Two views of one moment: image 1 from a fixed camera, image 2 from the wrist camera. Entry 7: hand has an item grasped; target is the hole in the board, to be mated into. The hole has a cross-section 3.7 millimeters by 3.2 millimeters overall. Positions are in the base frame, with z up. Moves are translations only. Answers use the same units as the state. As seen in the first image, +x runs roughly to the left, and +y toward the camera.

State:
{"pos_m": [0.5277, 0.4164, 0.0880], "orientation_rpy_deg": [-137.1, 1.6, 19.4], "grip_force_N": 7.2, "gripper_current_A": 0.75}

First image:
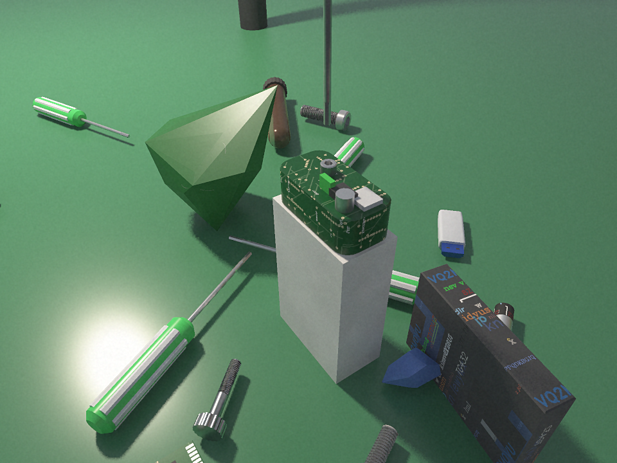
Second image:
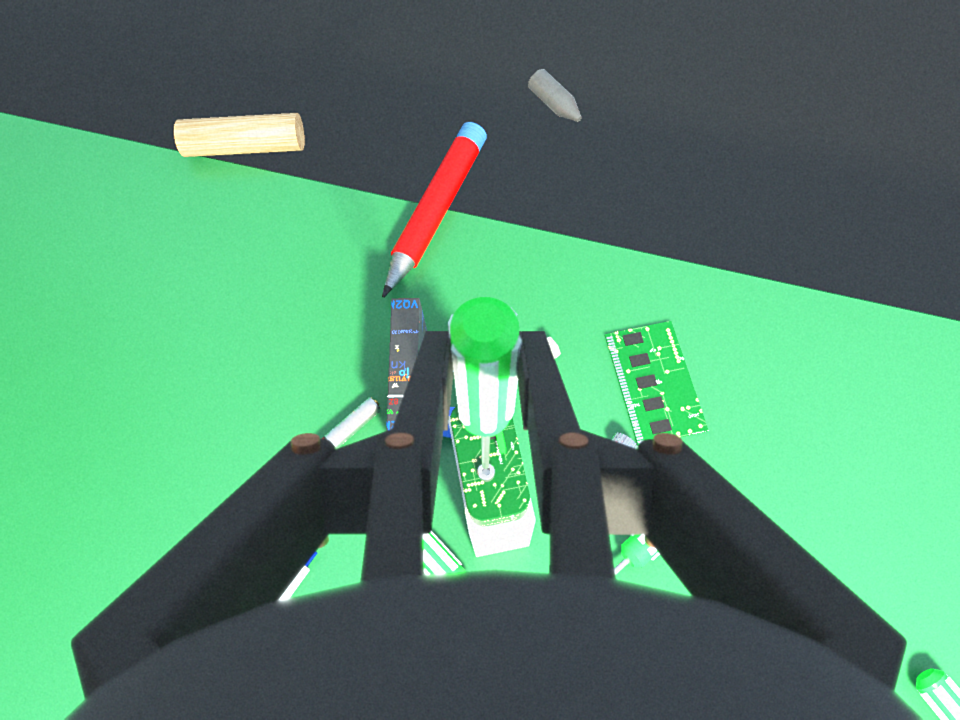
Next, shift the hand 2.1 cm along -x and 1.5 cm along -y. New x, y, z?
[0.5067, 0.4014, 0.0880]
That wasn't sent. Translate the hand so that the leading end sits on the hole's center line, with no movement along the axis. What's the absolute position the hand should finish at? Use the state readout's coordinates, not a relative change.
[0.5269, 0.4180, 0.0880]
